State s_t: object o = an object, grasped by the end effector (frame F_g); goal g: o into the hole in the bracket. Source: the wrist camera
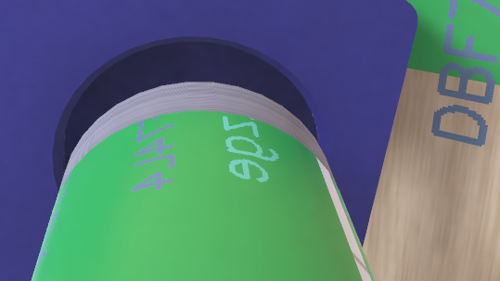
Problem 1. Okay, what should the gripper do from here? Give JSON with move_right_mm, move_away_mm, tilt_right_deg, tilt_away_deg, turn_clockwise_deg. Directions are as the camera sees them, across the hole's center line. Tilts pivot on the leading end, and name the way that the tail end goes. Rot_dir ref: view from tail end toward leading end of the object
{"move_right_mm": -1.0, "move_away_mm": 0.8, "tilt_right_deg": 0, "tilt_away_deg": 0, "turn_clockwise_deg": 0}
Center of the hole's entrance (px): (191, 165)
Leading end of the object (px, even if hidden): (196, 198)
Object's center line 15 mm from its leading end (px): (198, 244)
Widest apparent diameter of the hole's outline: 260 px
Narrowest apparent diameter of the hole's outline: 224 px
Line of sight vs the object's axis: 35.6 degrees
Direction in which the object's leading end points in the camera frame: [0.00, -0.35, 0.94]
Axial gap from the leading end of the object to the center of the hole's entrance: 15 mm
